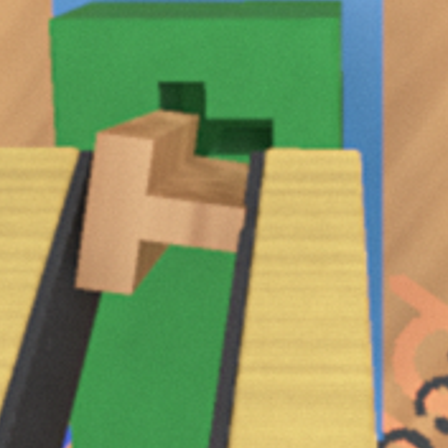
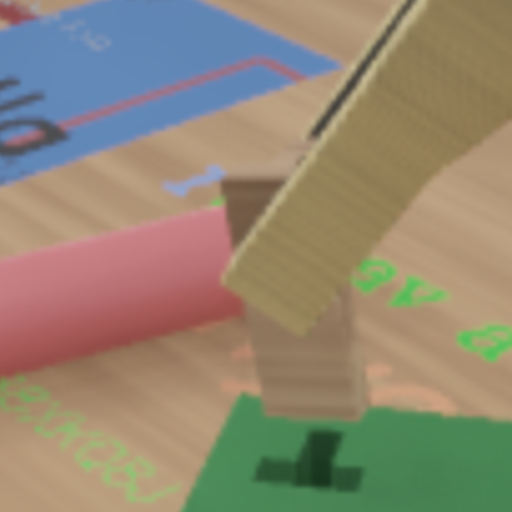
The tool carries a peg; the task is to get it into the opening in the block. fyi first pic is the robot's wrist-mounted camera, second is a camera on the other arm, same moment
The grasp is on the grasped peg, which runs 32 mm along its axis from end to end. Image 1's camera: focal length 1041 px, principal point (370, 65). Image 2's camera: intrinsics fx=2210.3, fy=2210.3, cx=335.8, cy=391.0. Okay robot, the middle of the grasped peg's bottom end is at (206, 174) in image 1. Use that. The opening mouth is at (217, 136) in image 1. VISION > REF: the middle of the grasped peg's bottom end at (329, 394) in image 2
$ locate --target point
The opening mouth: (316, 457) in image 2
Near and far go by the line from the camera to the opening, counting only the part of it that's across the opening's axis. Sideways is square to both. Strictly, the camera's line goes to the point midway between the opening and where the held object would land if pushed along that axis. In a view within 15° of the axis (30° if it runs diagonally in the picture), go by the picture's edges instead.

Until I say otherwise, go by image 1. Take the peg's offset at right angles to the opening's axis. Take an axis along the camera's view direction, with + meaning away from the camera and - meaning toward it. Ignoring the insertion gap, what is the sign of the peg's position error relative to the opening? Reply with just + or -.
+

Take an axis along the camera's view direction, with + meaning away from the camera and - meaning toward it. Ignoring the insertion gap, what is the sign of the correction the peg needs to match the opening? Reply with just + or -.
-

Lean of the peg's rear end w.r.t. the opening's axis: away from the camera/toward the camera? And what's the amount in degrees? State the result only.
9° toward

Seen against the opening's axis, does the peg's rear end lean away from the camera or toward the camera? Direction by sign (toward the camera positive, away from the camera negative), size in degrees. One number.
9

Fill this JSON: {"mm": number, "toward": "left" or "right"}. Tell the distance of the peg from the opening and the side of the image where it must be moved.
{"mm": 1, "toward": "left"}

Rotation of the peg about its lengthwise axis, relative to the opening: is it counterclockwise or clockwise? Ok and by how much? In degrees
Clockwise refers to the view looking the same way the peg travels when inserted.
9° clockwise
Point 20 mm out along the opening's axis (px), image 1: (189, 183)
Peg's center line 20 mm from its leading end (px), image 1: (183, 199)
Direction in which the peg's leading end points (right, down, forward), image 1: [-0.05, -0.01, 1.00]
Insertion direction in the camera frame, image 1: [0.00, -0.17, 0.99]
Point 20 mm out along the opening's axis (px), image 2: (312, 322)
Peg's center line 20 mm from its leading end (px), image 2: (303, 250)
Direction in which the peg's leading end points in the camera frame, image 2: [0.16, 0.88, 0.44]
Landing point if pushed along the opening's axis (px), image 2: (331, 458)
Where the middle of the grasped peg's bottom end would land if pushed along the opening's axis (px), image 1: (218, 152)

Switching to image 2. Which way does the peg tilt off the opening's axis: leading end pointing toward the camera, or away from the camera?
Toward

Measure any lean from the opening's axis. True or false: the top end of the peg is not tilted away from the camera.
False
